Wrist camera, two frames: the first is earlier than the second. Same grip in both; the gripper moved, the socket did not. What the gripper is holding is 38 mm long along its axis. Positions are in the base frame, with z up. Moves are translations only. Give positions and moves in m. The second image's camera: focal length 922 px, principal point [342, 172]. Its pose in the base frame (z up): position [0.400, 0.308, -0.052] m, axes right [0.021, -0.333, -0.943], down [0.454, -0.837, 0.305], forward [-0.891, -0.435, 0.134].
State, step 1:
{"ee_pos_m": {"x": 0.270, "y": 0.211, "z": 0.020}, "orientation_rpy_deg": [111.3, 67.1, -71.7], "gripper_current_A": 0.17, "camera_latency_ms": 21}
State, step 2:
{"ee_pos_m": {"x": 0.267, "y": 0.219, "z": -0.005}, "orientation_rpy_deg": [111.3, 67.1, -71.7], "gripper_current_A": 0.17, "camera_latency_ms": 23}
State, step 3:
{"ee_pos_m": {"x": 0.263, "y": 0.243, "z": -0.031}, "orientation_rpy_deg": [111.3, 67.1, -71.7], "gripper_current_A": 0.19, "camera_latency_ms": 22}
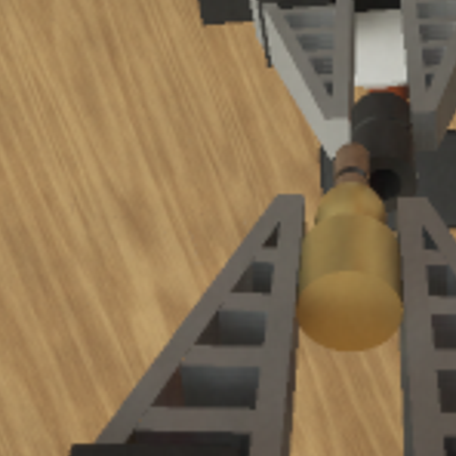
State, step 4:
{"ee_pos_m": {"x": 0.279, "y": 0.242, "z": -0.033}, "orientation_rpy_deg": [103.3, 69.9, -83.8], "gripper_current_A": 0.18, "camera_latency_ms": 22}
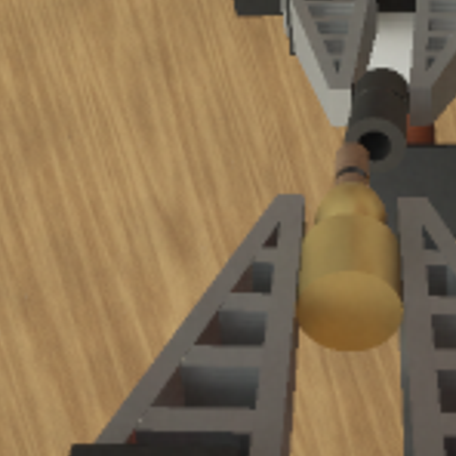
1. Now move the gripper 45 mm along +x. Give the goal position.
{"x": 0.324, "y": 0.242, "z": -0.033}
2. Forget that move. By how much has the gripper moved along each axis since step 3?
{"x": 0.016, "y": -0.001, "z": -0.002}
